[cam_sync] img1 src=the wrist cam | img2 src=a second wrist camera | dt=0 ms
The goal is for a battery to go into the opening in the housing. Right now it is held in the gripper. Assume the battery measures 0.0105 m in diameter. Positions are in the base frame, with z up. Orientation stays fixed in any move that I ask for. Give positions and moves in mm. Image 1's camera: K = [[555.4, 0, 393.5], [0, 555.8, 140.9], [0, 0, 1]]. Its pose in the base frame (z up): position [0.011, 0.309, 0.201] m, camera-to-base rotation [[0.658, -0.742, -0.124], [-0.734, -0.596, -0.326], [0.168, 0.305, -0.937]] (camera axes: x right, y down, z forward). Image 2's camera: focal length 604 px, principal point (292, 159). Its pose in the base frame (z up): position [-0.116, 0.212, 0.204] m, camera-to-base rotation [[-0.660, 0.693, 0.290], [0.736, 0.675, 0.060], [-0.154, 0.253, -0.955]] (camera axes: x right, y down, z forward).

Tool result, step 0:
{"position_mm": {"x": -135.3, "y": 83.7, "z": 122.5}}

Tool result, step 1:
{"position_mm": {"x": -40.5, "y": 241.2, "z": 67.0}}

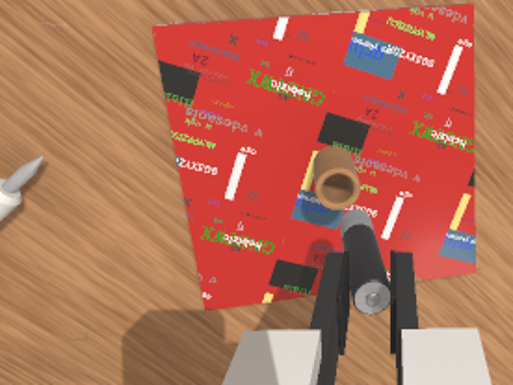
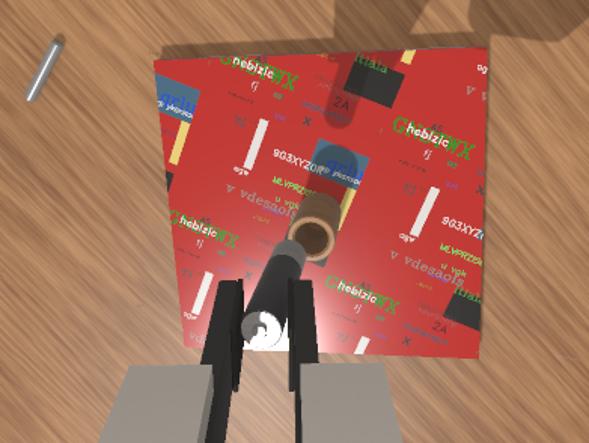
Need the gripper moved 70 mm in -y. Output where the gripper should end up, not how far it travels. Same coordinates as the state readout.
{"x": -40.5, "y": 171.2, "z": 67.0}
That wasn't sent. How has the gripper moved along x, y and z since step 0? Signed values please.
{"x": 94.8, "y": 157.5, "z": -55.5}
